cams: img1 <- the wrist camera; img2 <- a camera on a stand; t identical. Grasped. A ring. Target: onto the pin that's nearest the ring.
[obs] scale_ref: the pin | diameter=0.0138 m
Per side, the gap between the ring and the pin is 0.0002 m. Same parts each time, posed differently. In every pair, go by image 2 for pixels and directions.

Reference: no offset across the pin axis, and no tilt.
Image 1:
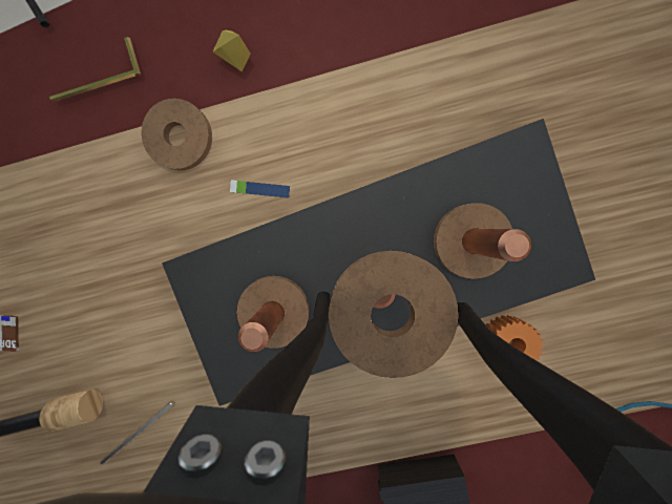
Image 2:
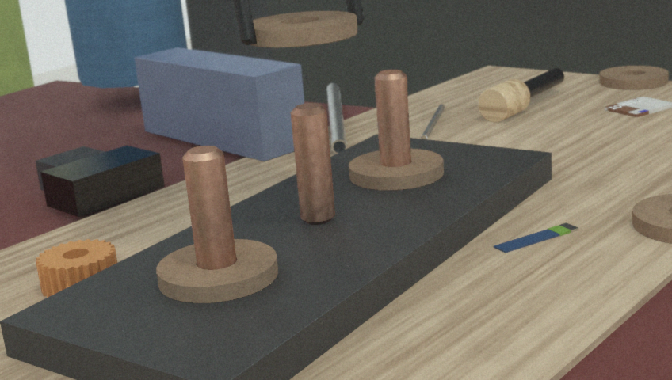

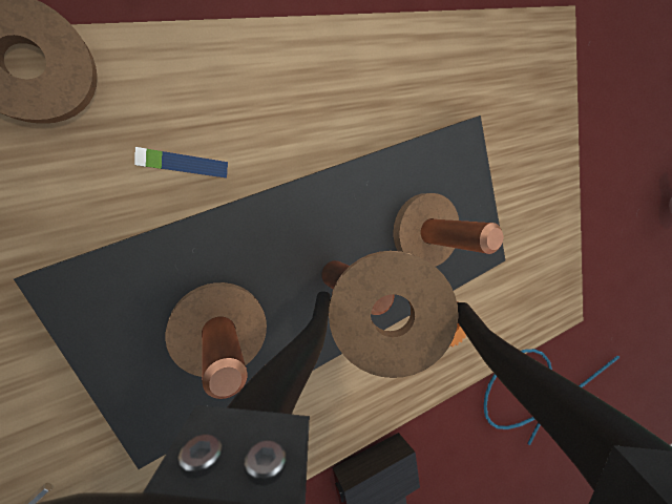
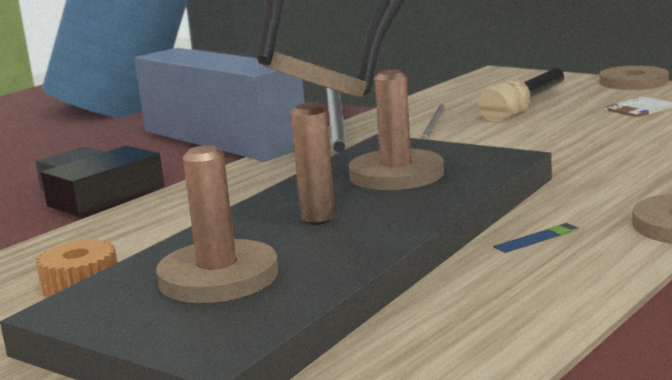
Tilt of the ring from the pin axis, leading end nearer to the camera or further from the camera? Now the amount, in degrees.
11° nearer
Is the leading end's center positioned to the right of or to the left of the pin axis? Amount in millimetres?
1.6 mm right
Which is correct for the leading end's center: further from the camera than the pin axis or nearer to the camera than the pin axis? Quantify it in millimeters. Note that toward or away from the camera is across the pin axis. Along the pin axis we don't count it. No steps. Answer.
2.4 mm further
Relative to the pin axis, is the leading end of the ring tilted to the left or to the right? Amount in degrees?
23° left
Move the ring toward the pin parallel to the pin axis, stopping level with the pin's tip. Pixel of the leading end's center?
[312, 104]
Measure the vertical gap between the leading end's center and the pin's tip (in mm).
9.3

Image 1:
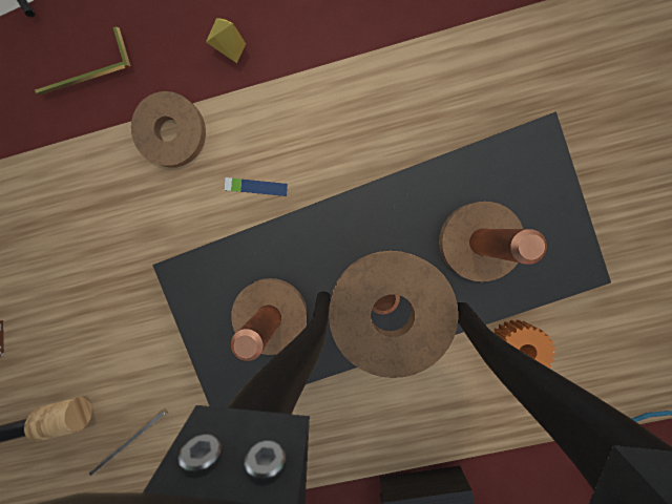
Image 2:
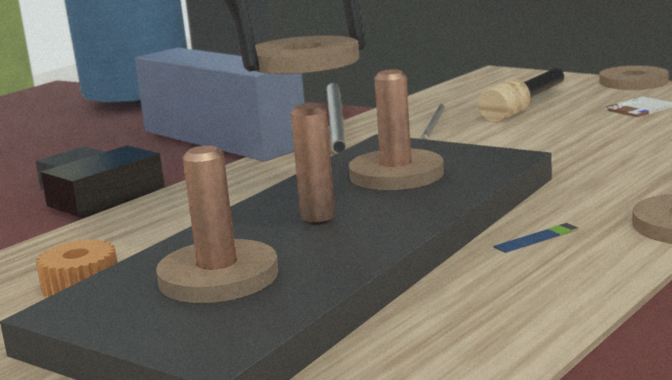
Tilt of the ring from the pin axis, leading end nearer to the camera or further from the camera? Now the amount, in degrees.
0°
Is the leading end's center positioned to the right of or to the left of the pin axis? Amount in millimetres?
0.0 mm
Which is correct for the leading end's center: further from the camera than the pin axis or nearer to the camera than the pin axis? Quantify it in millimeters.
0.1 mm further
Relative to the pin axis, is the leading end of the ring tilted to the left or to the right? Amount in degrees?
0°
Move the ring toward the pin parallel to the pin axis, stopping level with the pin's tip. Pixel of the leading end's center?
[307, 106]
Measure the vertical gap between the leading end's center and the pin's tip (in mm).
17.1

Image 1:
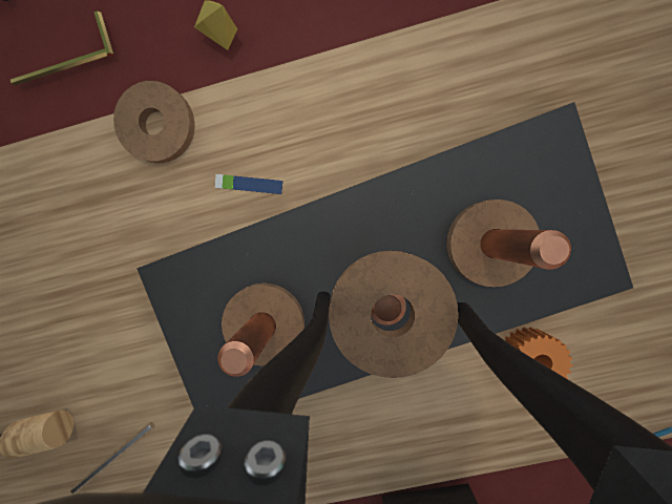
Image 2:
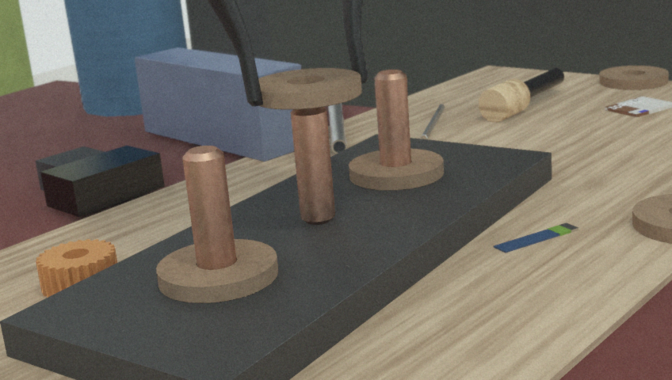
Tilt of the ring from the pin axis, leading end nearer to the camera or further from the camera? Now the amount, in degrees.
0°
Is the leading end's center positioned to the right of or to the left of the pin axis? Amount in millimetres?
0.0 mm
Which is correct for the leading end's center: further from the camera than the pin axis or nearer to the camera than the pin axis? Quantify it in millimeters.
0.1 mm nearer
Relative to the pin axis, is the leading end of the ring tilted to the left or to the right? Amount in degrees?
0°
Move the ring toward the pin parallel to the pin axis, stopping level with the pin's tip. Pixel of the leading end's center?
[308, 106]
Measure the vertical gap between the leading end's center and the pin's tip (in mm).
4.1

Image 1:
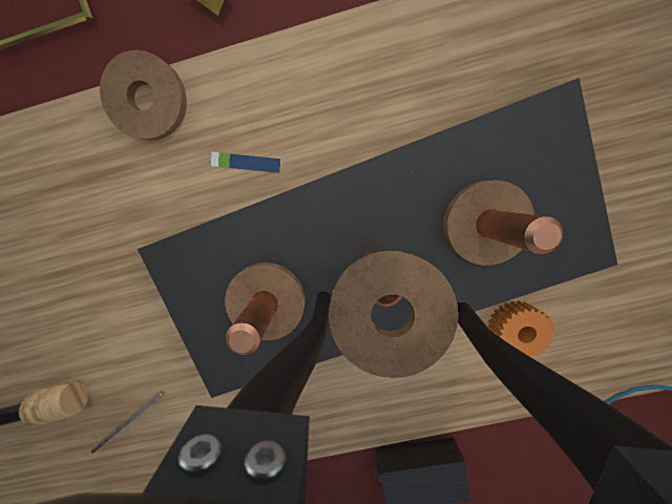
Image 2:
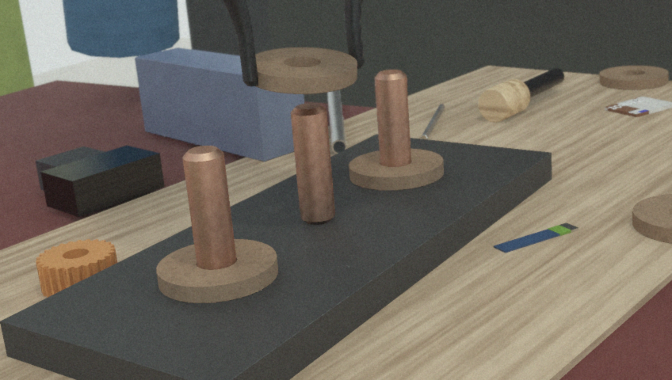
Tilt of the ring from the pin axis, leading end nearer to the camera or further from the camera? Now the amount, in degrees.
5° further
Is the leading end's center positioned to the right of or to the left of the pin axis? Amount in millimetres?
1.2 mm left
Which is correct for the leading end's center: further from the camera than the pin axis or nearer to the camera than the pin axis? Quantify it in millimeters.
3.2 mm further
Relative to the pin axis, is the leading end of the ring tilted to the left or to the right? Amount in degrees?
5° left
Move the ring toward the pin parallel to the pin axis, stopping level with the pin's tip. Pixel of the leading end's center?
[304, 104]
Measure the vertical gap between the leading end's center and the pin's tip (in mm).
10.6

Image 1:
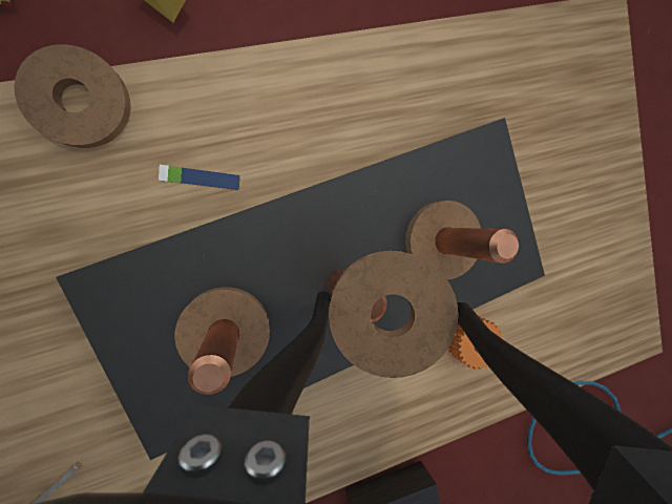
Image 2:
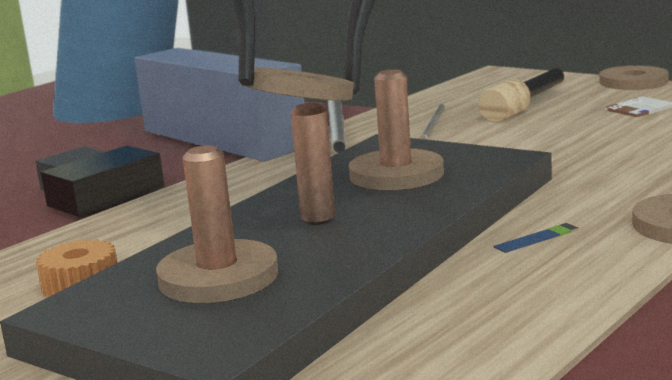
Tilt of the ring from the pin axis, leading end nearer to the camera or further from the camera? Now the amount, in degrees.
7° nearer
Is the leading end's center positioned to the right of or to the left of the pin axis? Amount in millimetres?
3.7 mm left
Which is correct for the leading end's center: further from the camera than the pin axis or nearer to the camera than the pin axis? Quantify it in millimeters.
2.3 mm nearer
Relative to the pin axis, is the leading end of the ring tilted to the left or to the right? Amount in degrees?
13° left
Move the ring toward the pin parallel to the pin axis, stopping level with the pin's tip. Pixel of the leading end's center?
[298, 108]
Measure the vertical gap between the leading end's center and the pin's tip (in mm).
6.6
